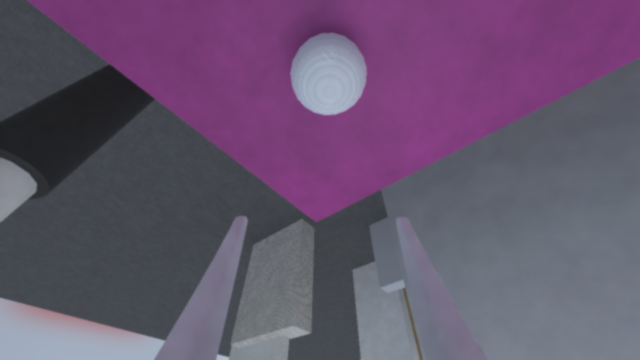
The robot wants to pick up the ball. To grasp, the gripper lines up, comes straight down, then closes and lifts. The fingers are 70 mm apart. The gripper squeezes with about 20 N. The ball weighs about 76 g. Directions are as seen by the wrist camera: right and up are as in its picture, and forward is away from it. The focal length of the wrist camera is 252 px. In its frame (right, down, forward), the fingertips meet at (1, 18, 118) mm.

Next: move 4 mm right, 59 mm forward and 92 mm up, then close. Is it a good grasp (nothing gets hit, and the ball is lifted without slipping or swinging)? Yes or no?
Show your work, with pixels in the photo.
Open fingertips: (277, 75) and (376, 75)
Their height above the table: 64 mm
Way in: clear.
Between the pads: nothing. They close 4 mm short of it.
Answer: No

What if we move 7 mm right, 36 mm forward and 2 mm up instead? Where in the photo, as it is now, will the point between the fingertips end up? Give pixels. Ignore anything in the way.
(332, 207)

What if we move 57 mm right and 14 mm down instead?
(443, 249)

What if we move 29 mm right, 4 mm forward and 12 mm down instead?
(381, 243)

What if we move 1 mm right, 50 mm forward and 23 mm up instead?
(322, 172)

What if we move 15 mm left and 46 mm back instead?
(270, 243)

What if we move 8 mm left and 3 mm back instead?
(304, 220)
